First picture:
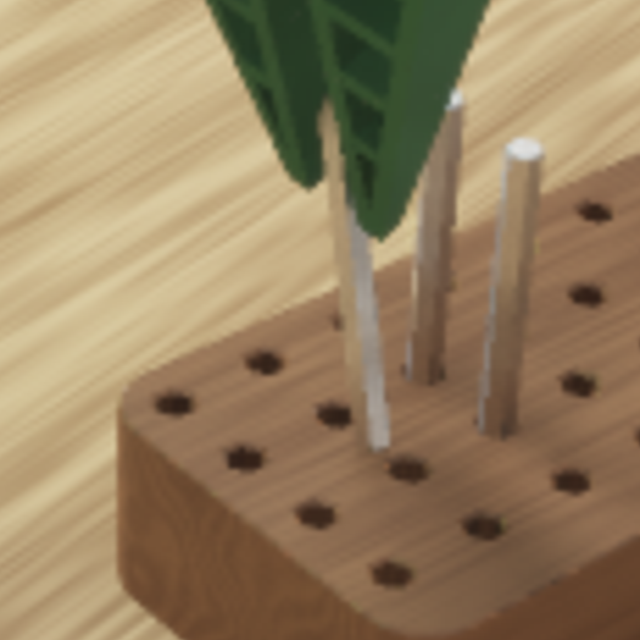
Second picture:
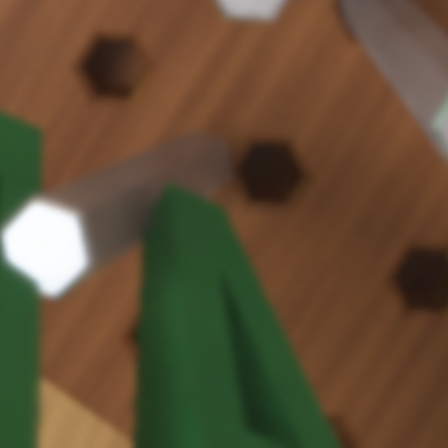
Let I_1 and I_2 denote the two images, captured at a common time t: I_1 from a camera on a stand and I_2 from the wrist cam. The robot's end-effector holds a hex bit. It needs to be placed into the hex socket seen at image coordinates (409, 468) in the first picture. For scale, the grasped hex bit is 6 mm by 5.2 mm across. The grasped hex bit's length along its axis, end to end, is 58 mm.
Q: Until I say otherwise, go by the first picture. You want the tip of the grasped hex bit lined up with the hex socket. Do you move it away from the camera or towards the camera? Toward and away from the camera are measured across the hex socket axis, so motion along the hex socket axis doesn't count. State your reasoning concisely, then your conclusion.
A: The first picture: tip at (373, 444), hex socket at (409, 468)
The second picture: tip at (202, 162), hex socket at (269, 174)
Let g be the gap along the axis, d the offset away from the first picture's camera, and s the offset to the right in the first picture
s ≈ -5.7 mm
In the first picture it looks 3.2 mm out along the axis: 0.78 g + 0.62 d = 3.2
In the second picture it looks -2.5 mm out along the axis: 0.24 g - 0.97 d + 0.04 s = -2.5
Solving: g = 1.9 mm, d = 2.8 mm
Final answer: towards
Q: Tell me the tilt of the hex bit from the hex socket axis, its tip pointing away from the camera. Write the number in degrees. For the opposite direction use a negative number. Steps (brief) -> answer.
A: If it were straight, the hex bit would be seen about 52° from end-on
It's seen about 63° from end-on
Its tail end leans 63 - 52 = 11° away from the camera, so its tip points towards the camera
Final answer: -11
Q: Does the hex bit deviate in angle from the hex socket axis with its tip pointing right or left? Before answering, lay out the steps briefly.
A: Tip at (373, 444)
30 mm back along its center line: (354, 265)
If it were straight, that would be at (384, 284)
The difference has a component of 31.9 px left
At about 6.84 px/mm, that's 31.9 / 6.84 = 4.7 mm
Its tail end leans asin(4.7 / 30) = 9° that way, so its tip points right
Final answer: right
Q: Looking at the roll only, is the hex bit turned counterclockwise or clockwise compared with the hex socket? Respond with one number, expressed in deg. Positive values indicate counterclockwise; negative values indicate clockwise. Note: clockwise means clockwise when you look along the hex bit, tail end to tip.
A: -12
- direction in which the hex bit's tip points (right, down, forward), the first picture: [0.07, 0.86, 0.50]
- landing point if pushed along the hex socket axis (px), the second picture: (202, 157)
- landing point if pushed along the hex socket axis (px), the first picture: (372, 454)
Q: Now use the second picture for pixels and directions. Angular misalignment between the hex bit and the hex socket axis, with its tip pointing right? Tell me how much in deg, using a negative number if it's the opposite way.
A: 11
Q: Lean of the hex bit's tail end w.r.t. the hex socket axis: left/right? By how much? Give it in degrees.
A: left, 11°
